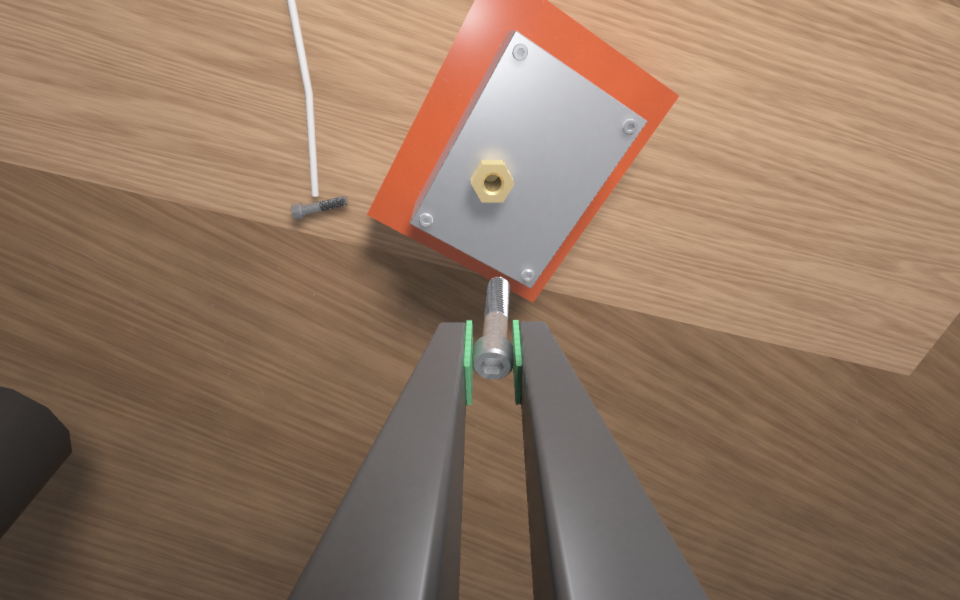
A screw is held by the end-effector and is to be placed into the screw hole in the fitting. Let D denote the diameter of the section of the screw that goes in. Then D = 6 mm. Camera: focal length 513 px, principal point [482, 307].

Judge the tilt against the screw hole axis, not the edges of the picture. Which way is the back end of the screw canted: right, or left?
It's canted left.

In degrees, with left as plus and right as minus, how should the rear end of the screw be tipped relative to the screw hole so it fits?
-7°

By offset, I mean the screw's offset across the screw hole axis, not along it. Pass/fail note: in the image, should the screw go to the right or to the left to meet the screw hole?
To the right

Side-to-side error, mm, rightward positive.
-4.1 mm

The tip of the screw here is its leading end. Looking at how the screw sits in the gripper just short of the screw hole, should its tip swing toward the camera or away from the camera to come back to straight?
Its tip should swing 7° away from the camera.

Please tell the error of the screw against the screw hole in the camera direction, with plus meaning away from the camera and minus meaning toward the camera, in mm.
+4.6 mm

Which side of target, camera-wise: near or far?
Far.

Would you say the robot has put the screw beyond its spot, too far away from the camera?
Yes
